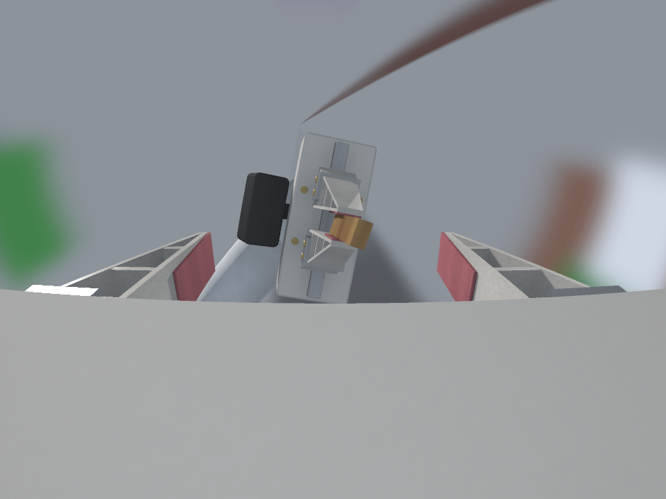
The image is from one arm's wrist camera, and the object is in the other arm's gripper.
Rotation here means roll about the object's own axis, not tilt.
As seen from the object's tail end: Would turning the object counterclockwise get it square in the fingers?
no
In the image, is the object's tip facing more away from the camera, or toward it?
toward
